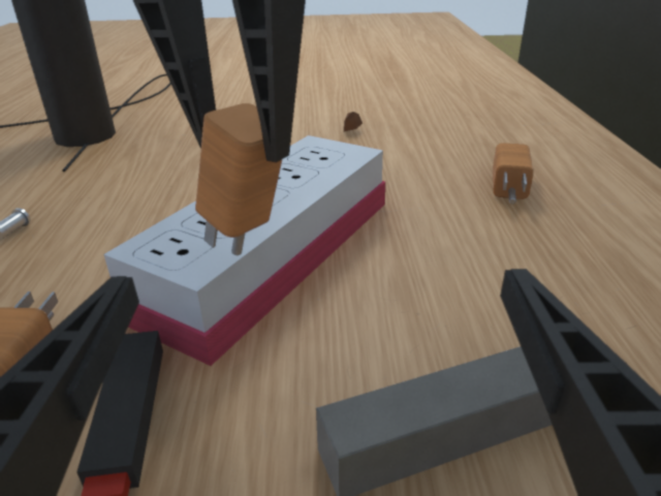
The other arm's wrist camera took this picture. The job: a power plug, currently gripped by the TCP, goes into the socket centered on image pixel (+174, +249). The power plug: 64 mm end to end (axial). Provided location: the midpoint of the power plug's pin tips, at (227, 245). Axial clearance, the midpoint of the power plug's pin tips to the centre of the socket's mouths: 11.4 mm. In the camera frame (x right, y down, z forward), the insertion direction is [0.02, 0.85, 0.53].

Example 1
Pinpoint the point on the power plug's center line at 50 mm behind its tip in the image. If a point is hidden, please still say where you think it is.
(242, 152)
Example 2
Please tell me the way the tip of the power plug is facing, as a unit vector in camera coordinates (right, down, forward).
[-0.24, 0.73, 0.64]
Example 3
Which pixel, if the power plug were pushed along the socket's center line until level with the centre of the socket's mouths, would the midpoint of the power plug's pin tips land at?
(230, 266)
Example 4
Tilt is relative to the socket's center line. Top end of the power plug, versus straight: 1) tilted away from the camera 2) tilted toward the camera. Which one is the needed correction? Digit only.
1
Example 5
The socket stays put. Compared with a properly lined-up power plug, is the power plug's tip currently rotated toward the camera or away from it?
The tip is rotated 13° away from the camera.
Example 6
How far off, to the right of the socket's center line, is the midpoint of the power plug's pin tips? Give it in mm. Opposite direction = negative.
24.6
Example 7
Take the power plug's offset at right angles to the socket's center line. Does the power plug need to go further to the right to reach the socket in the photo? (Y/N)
N
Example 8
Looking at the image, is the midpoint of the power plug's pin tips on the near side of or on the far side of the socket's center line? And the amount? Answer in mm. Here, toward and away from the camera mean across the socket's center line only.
near side, 23.9 mm
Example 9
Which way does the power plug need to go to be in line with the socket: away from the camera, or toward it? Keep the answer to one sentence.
It needs to go away from the camera.
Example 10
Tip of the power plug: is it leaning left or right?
Left.
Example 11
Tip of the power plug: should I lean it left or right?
Right.
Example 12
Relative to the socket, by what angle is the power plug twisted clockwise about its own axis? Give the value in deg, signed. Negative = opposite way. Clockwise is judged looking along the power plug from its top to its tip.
9
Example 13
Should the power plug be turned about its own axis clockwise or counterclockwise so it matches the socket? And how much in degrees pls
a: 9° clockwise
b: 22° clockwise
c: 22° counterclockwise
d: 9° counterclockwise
d
